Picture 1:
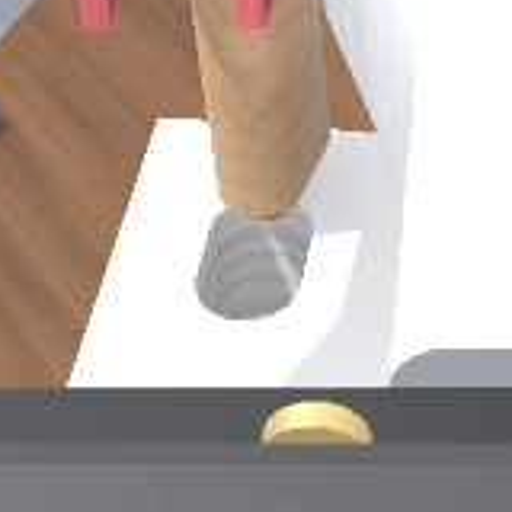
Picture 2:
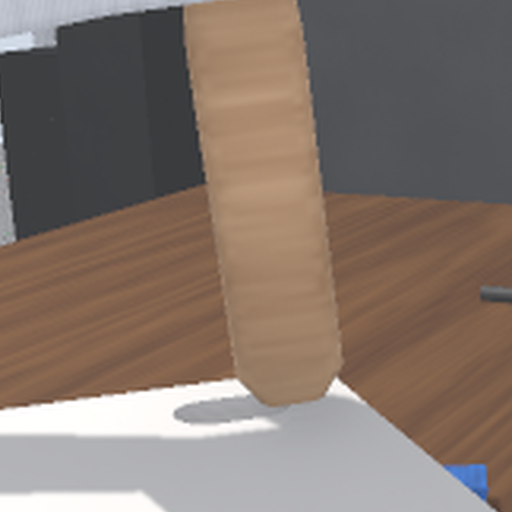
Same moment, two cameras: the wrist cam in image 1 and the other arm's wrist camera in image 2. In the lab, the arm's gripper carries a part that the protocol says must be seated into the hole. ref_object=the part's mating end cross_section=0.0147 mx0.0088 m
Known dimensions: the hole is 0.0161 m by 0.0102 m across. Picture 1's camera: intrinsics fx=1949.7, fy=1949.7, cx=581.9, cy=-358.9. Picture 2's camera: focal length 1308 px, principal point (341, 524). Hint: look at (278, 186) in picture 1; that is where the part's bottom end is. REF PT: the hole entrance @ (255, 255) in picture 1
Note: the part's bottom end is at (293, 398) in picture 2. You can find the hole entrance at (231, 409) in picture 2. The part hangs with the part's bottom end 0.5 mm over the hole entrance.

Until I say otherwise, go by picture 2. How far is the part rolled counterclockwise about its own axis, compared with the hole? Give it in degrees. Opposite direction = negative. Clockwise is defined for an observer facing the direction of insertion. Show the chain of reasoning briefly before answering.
Across its leading end, its midline runs from (262, 402) to (324, 393)
Matched to the hole, that would run from (263, 405) to (323, 391)
So it's rolled about 14° clockwise
=> -14

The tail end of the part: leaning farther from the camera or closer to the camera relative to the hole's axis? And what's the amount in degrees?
Farther, 1°

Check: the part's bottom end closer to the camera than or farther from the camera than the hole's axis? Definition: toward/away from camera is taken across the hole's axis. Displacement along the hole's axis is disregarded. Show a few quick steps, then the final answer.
Picture 2: leading end at (293, 398), hole at (231, 409)
Picture 1: leading end at (278, 186), hole at (255, 255)
Let g be the gap along the axis, d the offset away from picture 2's camera, and s the offset to the right in picture 2
s ≈ 8.6 mm
In picture 2 it looks 1.0 mm out along the axis: 0.95 g + 0.32 d - 0.01 s = 1.0
In picture 1 it looks 2.6 mm across the axis (right is positive): -0.88 d + 0.48 s = 2.6
Solving: g = 0.6 mm, d = 1.7 mm
=> Farther
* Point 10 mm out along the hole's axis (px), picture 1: (251, 178)
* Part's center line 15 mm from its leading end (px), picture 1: (266, 80)
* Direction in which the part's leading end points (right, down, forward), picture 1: [-0.01, 0.83, 0.55]
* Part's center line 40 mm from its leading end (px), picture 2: (252, 96)
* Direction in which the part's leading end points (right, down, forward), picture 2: [0.12, 0.91, 0.40]
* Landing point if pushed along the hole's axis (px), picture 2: (293, 402)
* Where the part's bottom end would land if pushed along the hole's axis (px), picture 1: (278, 190)

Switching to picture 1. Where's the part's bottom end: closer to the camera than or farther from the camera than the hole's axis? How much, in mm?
Farther, 8.4 mm

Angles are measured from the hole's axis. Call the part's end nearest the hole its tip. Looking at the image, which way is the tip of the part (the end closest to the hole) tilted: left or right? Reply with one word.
right

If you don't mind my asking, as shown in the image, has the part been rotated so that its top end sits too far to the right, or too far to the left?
Its top end sits 3° too far to the left.
